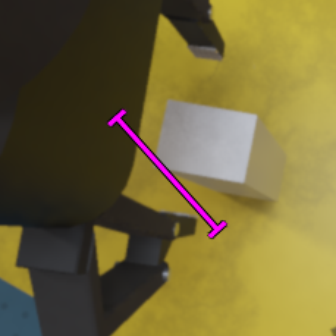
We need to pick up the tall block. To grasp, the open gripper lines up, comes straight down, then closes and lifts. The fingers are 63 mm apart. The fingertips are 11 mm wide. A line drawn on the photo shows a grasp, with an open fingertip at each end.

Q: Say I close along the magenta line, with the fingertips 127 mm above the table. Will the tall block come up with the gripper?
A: No.
